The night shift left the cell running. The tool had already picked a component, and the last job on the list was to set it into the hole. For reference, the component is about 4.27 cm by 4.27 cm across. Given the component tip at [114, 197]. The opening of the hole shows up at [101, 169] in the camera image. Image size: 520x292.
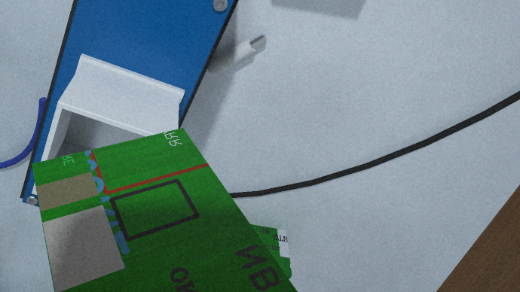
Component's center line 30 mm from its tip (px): [149, 288]
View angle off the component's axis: 51°
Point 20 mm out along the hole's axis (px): [89, 204]
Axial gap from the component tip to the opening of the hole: 34.6 mm
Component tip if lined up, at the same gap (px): [79, 237]
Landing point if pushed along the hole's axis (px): [129, 134]
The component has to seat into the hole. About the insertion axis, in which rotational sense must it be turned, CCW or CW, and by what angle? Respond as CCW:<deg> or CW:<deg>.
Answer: CW:18
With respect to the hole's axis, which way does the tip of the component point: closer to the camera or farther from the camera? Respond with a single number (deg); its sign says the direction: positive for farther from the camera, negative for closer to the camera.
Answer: -1
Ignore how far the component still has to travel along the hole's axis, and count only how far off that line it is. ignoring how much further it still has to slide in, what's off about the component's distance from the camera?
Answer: it's too close
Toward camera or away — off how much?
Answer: 19.9 mm toward the camera.
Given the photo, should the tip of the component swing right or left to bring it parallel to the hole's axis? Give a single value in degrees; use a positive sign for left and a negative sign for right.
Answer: -27
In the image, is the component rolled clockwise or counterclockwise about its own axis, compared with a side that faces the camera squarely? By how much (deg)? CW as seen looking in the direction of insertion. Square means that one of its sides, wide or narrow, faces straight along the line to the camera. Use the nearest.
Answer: Clockwise, 13°
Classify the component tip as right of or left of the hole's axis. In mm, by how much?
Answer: Right, 6.9 mm
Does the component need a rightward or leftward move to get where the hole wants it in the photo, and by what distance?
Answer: Leftward, 6.9 mm
